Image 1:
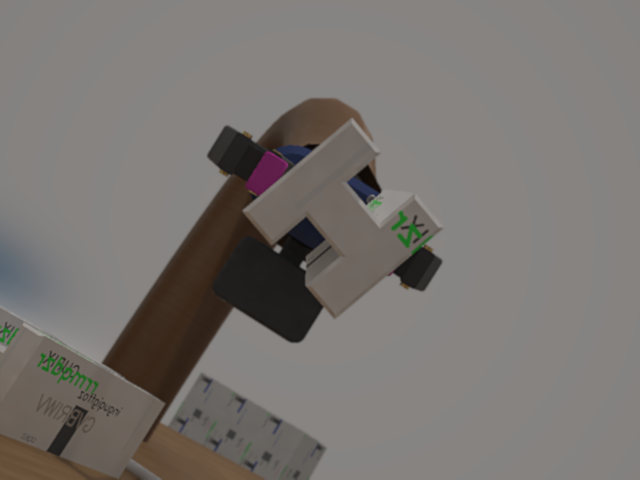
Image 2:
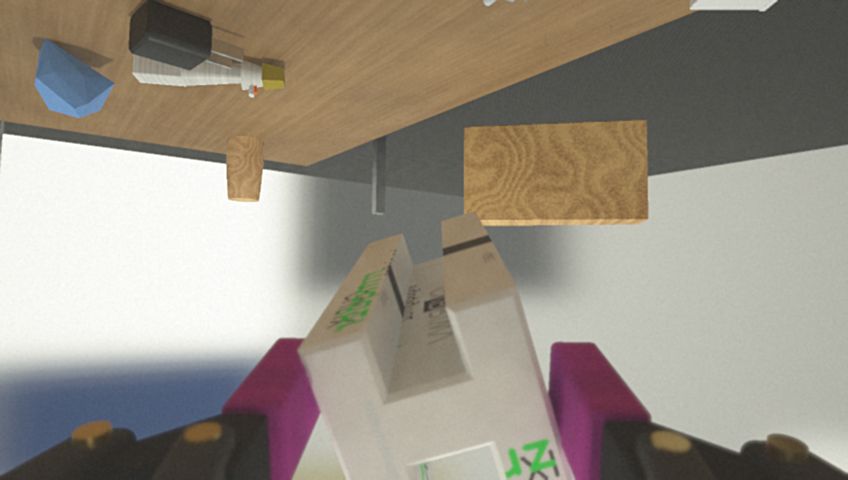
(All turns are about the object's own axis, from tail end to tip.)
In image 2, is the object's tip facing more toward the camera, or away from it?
away
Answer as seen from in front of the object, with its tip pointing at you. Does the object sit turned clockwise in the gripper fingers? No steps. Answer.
yes
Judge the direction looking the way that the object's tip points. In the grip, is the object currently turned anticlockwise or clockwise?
anticlockwise
